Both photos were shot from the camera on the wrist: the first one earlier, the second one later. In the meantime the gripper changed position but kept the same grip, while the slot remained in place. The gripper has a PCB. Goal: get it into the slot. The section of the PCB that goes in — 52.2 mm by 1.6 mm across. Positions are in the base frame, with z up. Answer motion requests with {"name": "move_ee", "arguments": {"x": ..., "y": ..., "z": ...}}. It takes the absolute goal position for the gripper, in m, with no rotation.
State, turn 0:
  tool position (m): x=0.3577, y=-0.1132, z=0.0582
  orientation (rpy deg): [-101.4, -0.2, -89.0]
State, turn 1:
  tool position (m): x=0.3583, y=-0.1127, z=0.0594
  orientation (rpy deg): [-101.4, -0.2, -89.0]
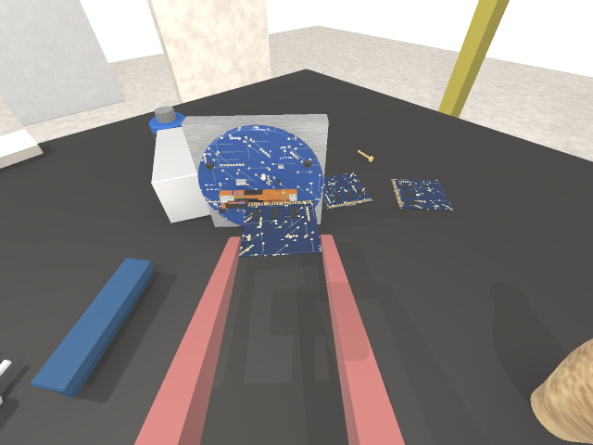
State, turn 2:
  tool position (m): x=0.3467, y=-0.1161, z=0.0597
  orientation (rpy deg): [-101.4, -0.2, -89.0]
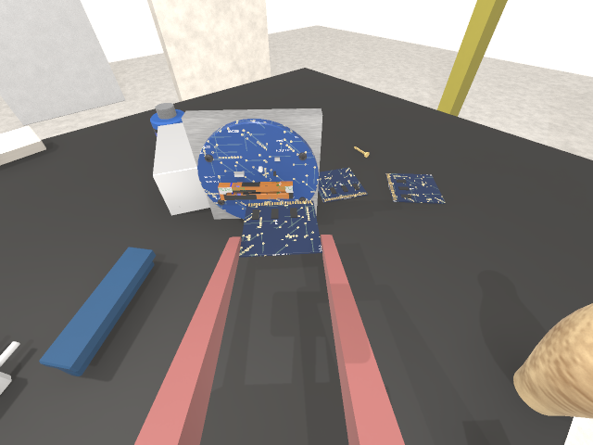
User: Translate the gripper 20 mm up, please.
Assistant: {"name": "move_ee", "arguments": {"x": 0.3467, "y": -0.1161, "z": 0.0797}}
